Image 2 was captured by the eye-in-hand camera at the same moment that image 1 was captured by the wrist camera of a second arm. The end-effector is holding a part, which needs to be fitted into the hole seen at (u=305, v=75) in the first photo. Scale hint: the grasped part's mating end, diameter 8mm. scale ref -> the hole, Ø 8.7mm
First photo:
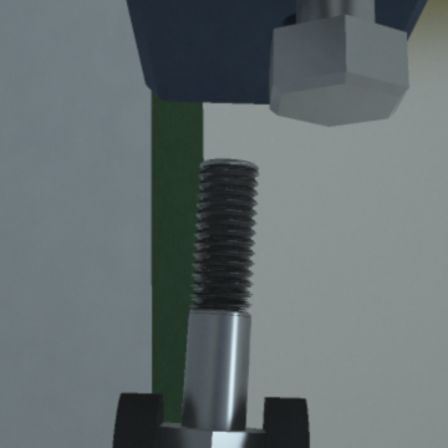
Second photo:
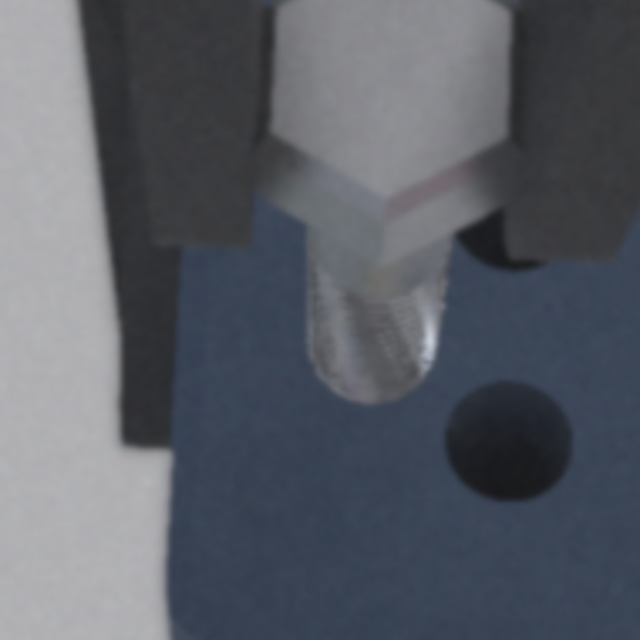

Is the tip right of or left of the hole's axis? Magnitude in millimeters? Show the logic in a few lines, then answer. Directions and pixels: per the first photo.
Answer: Tip at x=229, y=165, hole at x=305, y=75
Gap along the axis ≈ 13.3 mm
Pushed straight in, it lands at x=232, y=70
Its miss has a component of 72.9 px left
Scale that way ≈ 7.35 px/mm
Offset = 72.9 / 7.35 = 9.9 mm
Answer: 9.9 mm left
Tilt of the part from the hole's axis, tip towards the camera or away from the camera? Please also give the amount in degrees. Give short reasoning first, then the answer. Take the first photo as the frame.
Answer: If it were straight, the part would be seen about 75° from end-on
It's seen about 77° from end-on
Its tail end leans 77 - 75 = 2° away from the camera, so its tip points towards the camera
Answer: 2° towards
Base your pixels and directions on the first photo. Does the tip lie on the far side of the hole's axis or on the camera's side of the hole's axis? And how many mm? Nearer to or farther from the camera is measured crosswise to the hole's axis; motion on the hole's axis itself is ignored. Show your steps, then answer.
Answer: The first photo: tip at x=229, y=165, hole at x=305, y=75
The second photo: tip at x=372, y=345, hole at x=508, y=441
Let g be the gap along the axis, d the offset away from the first photo's camera, and s the offset to the right in the first photo
s ≈ -9.9 mm
In the first photo it looks 11.6 mm out along the axis: 0.93 g + 0.36 d + 0.02 s = 11.6
In the second photo it looks 3.1 mm out along the axis: 0.35 g - 0.89 d + 0.3 s = 3.1
Solving: g = 13.3 mm, d = -1.6 mm
Answer: 1.6 mm to the camera's side
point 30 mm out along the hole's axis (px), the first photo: x=305, y=299
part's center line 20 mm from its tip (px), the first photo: x=219, y=323
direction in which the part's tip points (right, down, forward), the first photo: [0.06, -0.95, 0.30]
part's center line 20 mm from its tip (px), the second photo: x=380, y=223
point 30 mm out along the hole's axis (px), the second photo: x=569, y=259
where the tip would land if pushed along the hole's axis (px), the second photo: x=361, y=419
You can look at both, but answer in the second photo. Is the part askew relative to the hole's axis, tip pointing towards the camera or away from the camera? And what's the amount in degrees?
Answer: 3° away
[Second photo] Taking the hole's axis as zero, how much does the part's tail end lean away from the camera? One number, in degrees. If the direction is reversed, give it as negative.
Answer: -3
